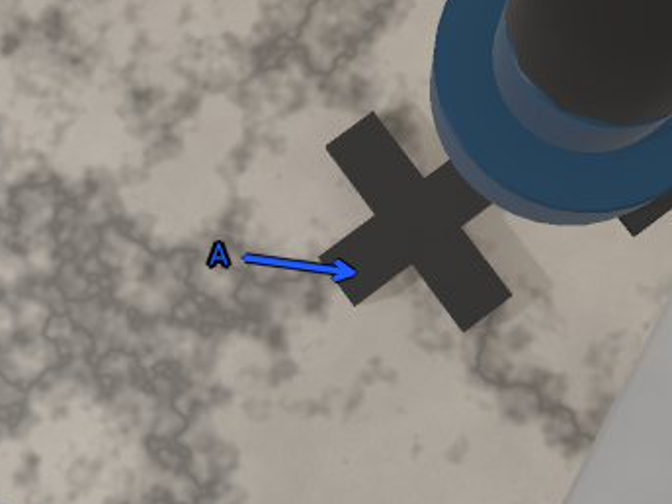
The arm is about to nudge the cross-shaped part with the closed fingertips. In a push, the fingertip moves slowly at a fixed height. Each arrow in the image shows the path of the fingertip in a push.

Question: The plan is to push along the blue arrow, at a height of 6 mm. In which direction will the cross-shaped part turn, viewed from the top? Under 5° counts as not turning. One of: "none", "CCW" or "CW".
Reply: CCW

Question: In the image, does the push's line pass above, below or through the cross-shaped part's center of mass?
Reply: Below it

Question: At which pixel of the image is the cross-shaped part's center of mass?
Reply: (417, 221)

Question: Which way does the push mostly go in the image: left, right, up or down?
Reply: right

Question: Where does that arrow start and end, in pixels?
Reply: From (246, 257) to (352, 272)
